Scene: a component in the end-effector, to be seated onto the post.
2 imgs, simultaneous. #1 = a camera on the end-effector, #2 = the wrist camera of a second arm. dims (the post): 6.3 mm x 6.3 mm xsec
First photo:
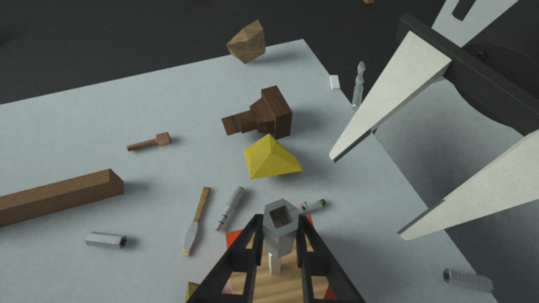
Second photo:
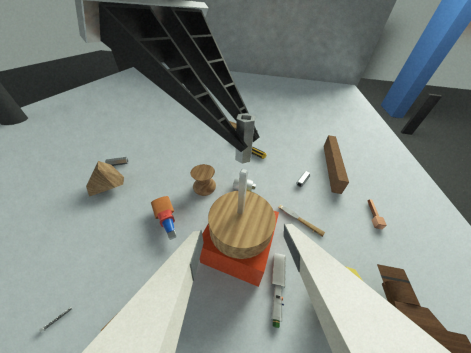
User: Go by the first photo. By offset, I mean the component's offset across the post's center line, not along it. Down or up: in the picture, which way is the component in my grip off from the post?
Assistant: down
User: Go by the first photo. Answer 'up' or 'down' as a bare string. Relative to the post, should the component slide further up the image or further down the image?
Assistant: up
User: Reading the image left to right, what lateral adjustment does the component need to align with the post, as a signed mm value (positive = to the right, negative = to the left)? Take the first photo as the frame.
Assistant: -1.5 mm
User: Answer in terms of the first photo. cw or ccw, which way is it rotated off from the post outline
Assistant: ccw
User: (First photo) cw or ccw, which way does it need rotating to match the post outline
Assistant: cw
